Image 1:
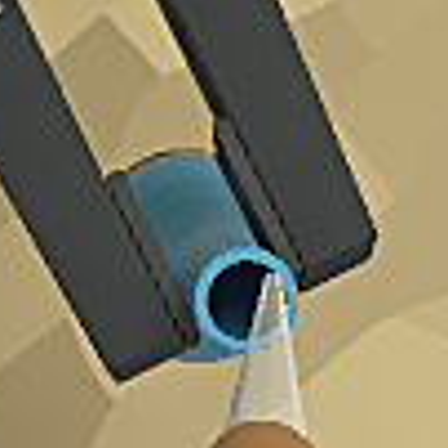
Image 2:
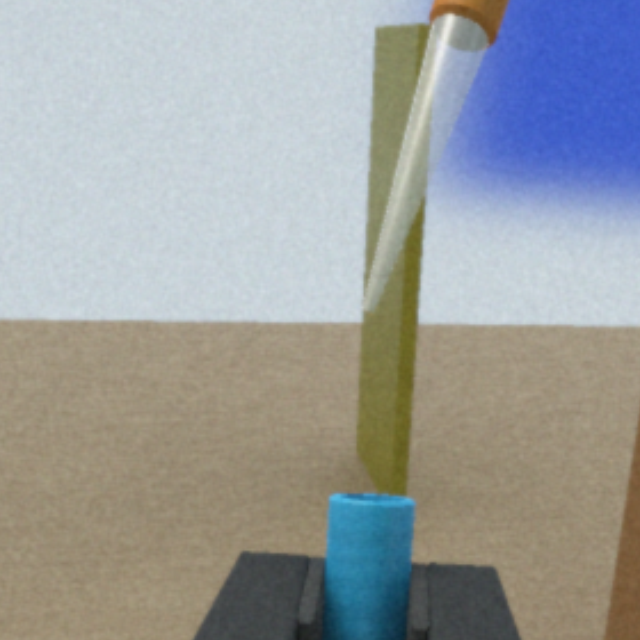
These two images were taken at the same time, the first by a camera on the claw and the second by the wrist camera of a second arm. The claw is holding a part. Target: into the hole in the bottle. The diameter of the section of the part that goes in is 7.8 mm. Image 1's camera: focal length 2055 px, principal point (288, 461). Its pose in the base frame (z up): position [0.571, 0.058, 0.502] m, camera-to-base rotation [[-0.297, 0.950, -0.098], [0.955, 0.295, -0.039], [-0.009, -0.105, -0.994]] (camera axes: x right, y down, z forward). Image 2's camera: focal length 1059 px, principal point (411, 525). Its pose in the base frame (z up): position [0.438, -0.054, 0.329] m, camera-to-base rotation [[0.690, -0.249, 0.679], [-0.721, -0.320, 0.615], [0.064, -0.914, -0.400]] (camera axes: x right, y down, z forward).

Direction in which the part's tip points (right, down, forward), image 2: [-0.30, 0.95, -0.12]
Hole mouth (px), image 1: (246, 300)
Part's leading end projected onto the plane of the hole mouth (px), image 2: (356, 499)
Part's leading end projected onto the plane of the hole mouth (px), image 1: (249, 264)

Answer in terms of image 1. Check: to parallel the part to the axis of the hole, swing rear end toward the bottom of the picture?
No
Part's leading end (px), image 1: (273, 279)
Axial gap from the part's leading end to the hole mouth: 24 mm
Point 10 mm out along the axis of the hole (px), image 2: (377, 424)
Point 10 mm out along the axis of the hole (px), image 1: (255, 308)

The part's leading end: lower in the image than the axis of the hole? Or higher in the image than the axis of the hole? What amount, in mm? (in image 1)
Higher, 4 mm

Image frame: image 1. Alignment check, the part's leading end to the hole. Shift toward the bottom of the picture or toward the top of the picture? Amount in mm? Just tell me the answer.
Down, 4 mm
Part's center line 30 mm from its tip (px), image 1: (266, 411)
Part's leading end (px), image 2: (367, 312)

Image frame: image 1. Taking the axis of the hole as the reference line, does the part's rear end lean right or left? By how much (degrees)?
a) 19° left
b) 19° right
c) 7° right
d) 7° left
d

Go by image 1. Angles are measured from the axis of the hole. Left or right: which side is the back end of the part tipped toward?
Left
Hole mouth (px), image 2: (372, 497)

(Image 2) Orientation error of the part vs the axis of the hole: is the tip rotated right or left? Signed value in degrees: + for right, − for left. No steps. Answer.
-15
